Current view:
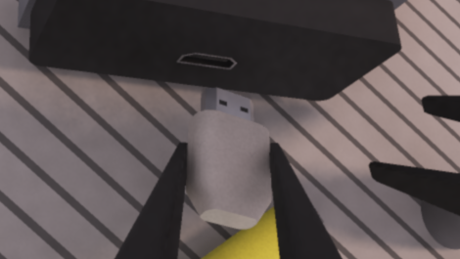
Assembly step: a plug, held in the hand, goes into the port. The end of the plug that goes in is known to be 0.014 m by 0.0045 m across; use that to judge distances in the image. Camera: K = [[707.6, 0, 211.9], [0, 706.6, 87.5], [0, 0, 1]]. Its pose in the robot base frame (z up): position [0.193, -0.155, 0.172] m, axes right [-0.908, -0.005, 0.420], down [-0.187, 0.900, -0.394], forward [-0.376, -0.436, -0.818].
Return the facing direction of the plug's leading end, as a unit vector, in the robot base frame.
[-0.08, -0.99, -0.15]

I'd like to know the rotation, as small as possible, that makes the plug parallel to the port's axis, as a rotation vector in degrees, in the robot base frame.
[-9, -1, 9]

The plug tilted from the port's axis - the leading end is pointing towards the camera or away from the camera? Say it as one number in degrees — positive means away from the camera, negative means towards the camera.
12

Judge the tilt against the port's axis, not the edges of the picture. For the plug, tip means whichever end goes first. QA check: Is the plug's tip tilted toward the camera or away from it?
The tip is tilted 12° away from the camera.

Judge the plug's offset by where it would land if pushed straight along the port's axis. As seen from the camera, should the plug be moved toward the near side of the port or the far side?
far

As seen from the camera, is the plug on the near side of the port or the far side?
near

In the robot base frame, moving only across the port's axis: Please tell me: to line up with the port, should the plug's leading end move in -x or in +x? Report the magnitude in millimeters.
+x, 3 mm

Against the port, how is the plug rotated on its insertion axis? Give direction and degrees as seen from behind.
Clockwise 4°

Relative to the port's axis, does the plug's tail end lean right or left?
left

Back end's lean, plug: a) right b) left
b

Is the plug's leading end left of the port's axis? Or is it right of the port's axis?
right

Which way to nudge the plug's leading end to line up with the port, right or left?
left

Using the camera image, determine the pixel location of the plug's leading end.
(229, 96)

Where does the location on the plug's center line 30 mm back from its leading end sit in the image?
(229, 202)

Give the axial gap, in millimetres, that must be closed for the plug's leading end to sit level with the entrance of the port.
11 mm

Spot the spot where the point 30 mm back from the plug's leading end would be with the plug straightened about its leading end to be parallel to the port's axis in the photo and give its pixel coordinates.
(238, 211)

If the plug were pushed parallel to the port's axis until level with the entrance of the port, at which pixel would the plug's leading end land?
(225, 56)

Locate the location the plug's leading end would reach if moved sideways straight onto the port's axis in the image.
(211, 100)
